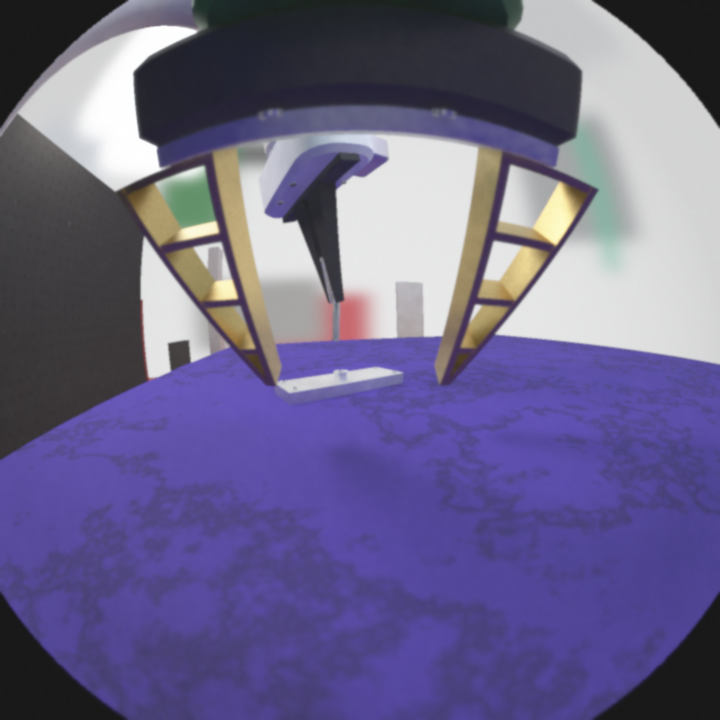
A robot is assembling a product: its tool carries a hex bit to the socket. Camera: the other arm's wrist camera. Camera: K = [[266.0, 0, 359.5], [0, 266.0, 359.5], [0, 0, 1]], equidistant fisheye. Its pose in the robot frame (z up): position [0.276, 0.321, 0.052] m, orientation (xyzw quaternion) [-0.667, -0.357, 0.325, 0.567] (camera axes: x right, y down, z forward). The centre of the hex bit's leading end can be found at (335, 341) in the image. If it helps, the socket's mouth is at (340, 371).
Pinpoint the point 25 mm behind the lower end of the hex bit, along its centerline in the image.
(336, 308)
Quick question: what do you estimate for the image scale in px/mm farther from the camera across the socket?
0.2
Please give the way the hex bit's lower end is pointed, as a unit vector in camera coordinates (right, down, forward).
[-0.01, 1.00, 0.05]
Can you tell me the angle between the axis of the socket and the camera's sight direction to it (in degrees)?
79 degrees
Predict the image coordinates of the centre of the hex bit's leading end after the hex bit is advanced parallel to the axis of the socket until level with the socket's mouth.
(336, 369)
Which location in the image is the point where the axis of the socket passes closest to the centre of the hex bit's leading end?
(339, 341)
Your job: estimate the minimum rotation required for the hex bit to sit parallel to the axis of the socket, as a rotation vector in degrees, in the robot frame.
[5, 3, 0]
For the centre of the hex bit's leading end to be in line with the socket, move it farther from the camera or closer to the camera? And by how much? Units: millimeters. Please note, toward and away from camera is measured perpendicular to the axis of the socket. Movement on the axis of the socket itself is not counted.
Can't tell exactly from this view: somewhere between 16 mm closer and 2 mm farther. A closer look or another angle would help.
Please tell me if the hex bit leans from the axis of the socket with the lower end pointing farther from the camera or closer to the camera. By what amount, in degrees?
Can't tell exactly from this view: somewhere between 32 degrees closer and 1 degree farther. A closer look or another angle would help.
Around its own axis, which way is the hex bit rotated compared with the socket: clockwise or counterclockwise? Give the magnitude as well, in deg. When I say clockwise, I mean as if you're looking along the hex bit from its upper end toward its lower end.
Can't tell exactly from this view: probably between 24 degrees clockwise and 41 degrees counterclockwise. I'd look again from closer, or from another side.
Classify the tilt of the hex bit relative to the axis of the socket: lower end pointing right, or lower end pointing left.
Left
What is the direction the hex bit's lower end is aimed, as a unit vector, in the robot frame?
[0.06, -0.09, -0.99]
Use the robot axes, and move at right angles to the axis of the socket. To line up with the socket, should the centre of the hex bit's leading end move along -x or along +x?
+x
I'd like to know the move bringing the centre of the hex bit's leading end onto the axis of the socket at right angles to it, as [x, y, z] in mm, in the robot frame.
[7.6, -0.5, 0.0]
